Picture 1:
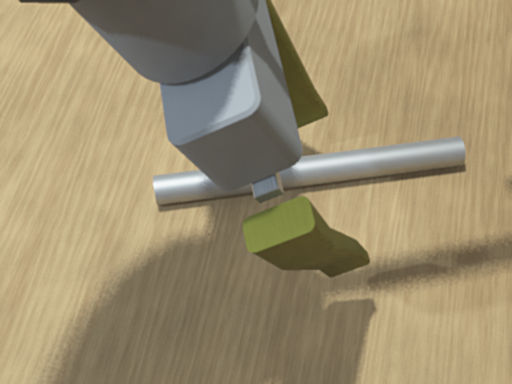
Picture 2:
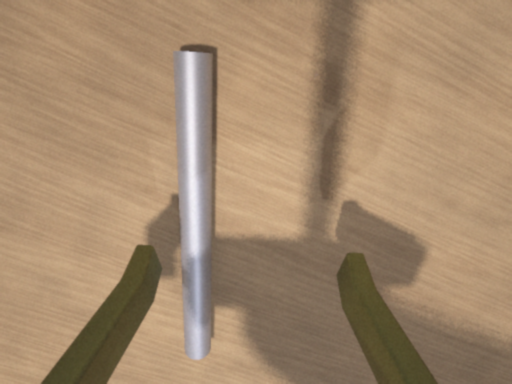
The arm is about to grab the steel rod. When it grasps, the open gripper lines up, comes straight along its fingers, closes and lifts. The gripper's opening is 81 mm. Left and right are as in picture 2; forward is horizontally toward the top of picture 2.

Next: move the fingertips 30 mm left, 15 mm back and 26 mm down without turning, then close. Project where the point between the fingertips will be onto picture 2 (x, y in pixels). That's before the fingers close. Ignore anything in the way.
[195, 255]

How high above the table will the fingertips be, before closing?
10 mm

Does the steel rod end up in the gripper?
Yes.
